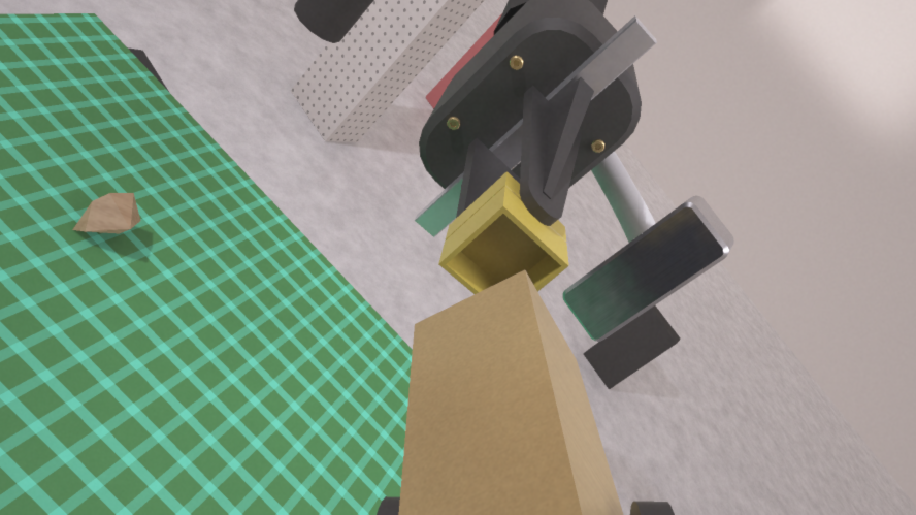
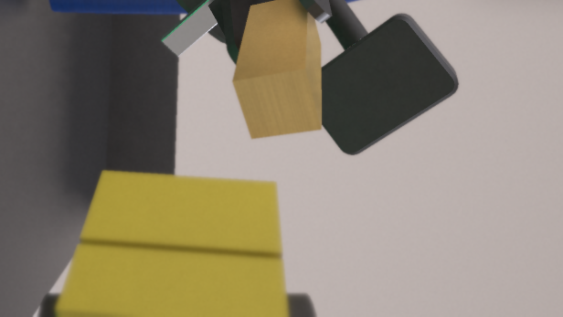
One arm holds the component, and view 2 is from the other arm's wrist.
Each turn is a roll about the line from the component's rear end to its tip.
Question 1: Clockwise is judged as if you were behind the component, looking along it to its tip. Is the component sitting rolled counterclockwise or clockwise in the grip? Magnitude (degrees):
Counterclockwise, 27 deg
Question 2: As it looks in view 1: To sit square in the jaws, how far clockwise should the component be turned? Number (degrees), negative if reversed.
+27
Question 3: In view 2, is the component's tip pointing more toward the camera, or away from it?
Toward
